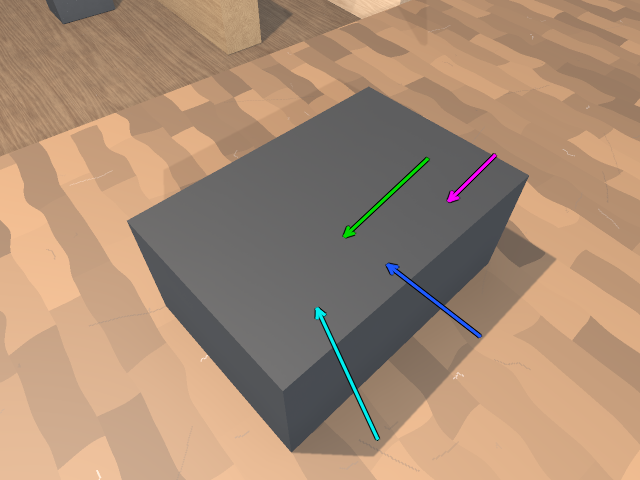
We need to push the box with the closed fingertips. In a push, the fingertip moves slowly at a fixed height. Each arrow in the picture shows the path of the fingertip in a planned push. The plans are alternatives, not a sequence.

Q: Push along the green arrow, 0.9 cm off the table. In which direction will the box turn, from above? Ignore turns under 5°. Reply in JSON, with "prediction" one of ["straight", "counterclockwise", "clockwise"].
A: {"prediction": "counterclockwise"}

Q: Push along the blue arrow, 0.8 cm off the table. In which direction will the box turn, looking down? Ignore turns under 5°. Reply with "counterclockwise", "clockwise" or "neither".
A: counterclockwise

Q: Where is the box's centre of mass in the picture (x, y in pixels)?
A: (335, 245)
